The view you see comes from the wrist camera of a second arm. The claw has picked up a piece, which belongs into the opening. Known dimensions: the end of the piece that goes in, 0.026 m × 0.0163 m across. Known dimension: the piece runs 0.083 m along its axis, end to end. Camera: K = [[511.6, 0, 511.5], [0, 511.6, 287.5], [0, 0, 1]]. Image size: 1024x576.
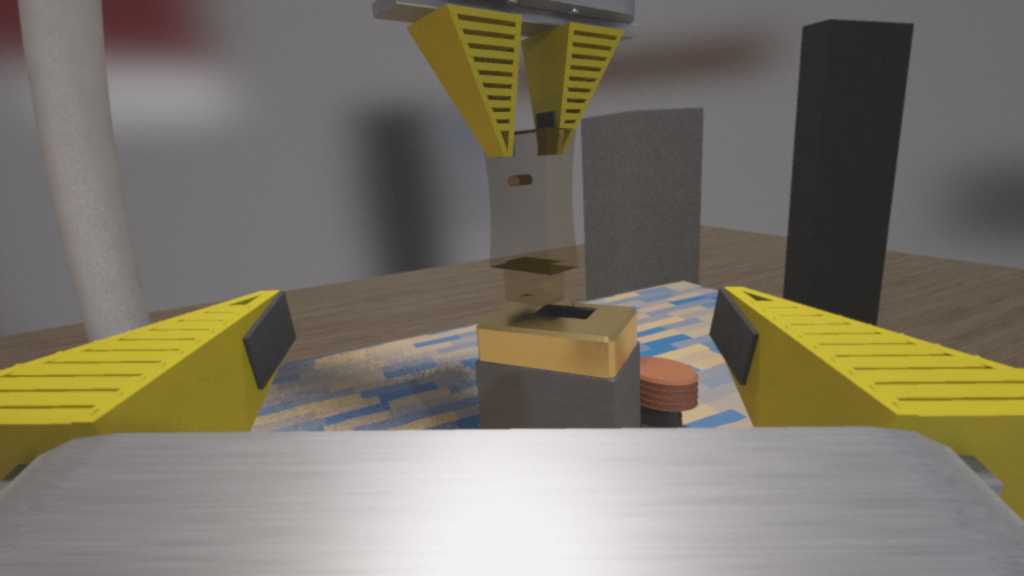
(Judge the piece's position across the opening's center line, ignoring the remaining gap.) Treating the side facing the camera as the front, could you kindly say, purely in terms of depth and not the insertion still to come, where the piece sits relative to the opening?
Behind it
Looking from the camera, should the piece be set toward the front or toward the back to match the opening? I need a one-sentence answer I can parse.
It should be set toward the front.
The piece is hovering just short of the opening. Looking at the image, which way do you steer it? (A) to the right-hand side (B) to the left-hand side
A
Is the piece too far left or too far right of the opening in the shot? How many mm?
Left, 15 mm
